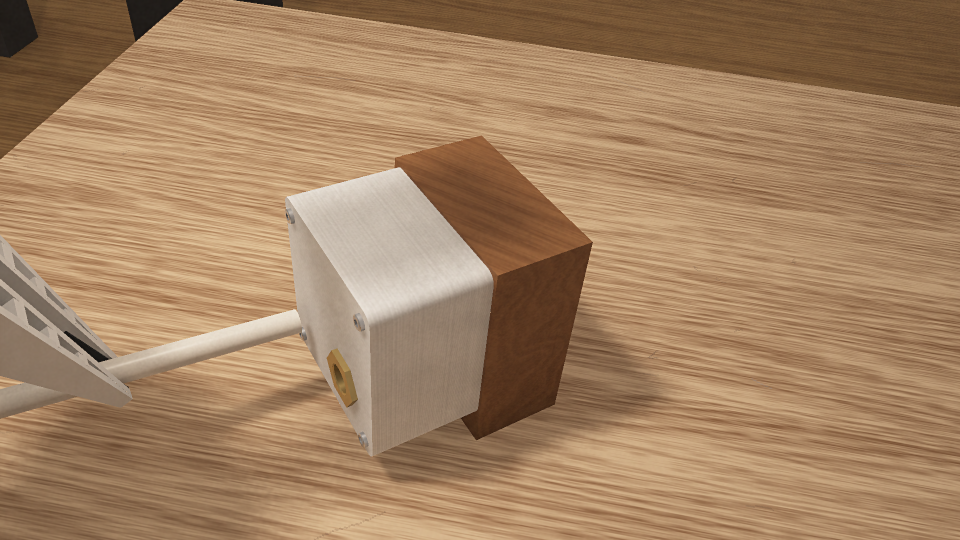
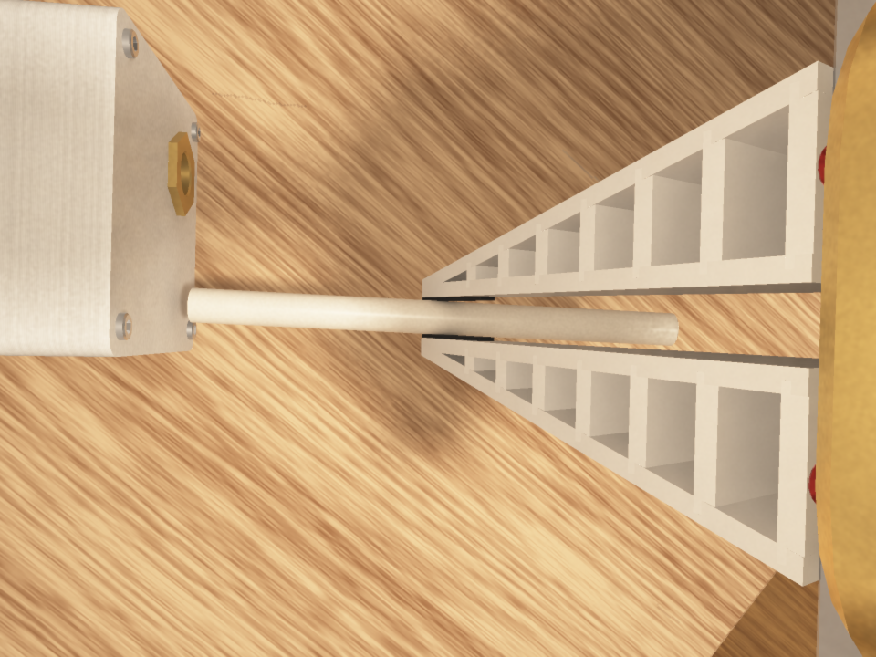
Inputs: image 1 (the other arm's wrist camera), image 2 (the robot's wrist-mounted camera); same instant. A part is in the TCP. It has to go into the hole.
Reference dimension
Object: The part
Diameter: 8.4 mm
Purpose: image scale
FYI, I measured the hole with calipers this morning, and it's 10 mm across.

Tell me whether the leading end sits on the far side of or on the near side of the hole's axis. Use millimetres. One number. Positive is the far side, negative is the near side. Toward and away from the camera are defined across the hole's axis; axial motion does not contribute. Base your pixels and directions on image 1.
21.7
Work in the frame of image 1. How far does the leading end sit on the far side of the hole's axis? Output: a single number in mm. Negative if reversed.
21.7
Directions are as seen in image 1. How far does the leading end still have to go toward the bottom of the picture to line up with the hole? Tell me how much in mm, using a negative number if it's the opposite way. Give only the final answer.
22.8
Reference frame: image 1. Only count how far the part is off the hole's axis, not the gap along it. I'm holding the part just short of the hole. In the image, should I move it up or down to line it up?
down
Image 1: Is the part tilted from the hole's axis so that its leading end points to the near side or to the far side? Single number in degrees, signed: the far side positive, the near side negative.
1
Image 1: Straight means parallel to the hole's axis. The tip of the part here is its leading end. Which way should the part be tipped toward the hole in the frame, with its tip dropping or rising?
rising
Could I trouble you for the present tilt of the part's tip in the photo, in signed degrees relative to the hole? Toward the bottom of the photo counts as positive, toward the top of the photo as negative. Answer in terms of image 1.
+3°
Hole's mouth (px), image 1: (339, 379)
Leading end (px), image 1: (297, 321)
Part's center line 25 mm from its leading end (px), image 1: (224, 341)
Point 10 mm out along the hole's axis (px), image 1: (309, 390)
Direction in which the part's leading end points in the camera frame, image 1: [0.86, -0.24, 0.44]
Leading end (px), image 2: (192, 305)
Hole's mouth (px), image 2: (186, 174)
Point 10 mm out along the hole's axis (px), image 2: (229, 176)
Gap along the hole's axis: 1.7 mm
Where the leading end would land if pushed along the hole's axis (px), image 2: (185, 305)
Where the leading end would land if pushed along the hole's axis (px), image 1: (302, 319)
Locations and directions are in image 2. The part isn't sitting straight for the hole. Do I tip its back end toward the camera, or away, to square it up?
Away
